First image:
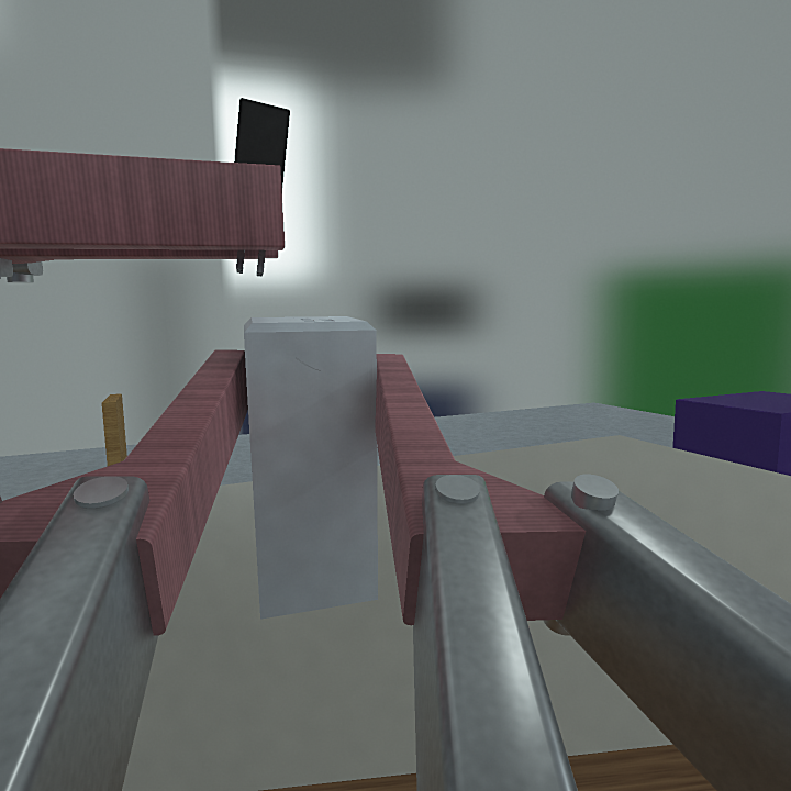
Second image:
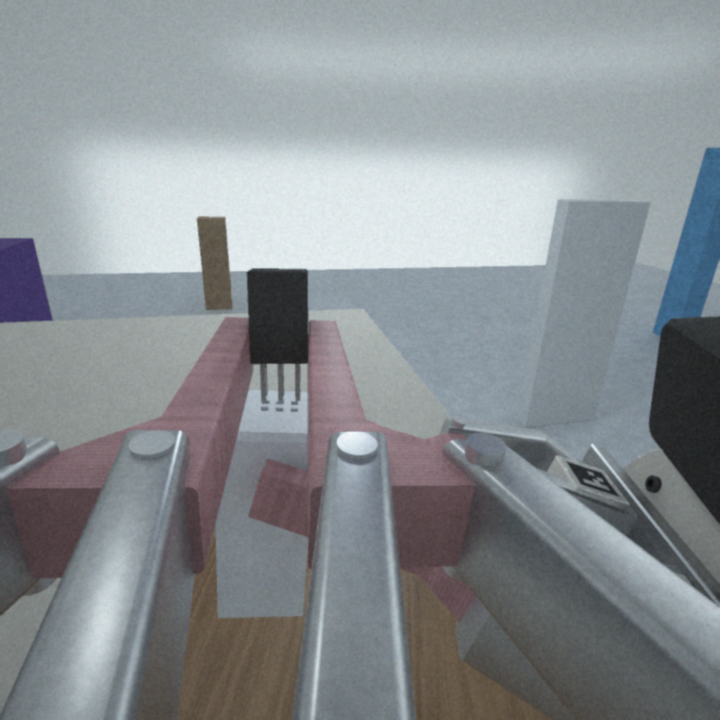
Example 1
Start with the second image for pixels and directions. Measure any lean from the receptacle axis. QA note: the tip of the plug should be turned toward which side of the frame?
Left

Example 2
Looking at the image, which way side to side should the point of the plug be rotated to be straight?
Left

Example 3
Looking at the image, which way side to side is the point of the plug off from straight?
Right

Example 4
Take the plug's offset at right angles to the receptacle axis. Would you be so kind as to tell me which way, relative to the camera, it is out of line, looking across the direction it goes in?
Toward the camera

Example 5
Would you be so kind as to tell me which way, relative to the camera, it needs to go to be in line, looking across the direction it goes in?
Away from the camera

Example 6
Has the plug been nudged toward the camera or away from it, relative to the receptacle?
Toward it

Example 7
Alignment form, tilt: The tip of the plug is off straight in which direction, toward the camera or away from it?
The tip is off straight by 8° toward the camera.

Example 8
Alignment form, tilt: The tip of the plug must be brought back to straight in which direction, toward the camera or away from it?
The tip must be brought back 8° away from the camera.
